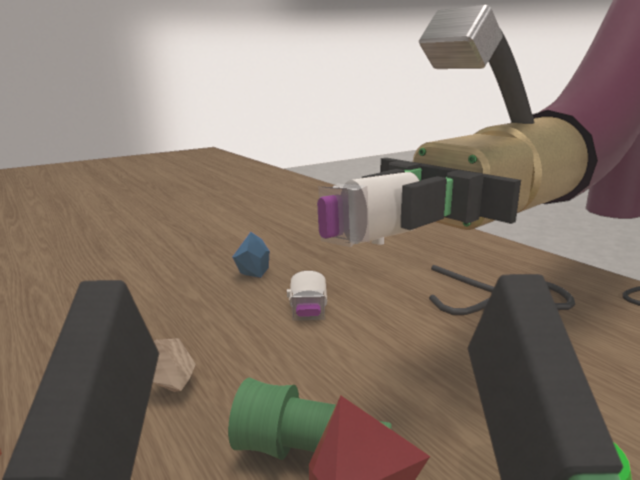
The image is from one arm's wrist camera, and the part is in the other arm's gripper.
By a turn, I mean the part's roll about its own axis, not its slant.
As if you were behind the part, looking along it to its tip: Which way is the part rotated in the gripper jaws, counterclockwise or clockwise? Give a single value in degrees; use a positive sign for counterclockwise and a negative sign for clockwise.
-7
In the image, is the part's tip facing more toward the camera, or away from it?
Toward
